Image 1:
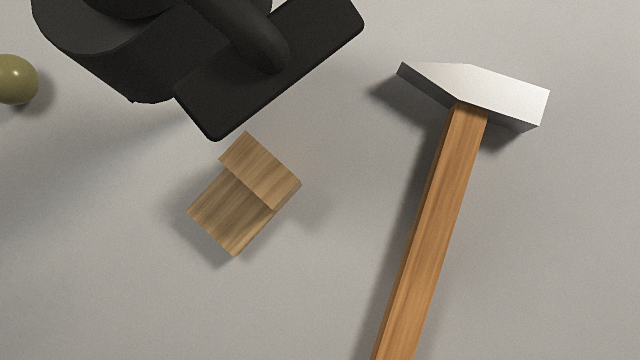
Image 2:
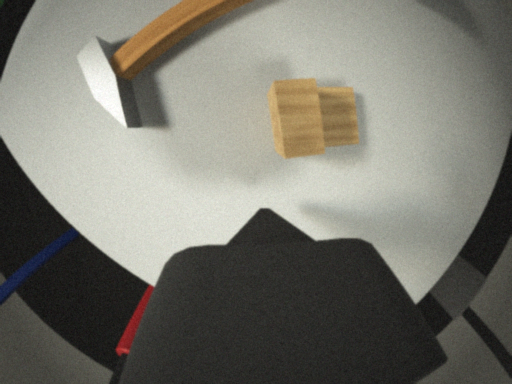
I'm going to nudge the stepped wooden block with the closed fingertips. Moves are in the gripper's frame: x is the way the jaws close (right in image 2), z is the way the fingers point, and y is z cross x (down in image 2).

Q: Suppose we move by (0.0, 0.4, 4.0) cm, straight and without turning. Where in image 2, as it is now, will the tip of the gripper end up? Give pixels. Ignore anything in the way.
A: (261, 195)

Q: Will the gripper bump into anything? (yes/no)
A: yes

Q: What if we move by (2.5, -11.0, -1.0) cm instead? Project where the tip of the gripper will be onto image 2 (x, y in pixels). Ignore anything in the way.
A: (305, 55)

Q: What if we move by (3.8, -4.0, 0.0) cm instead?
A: (317, 159)
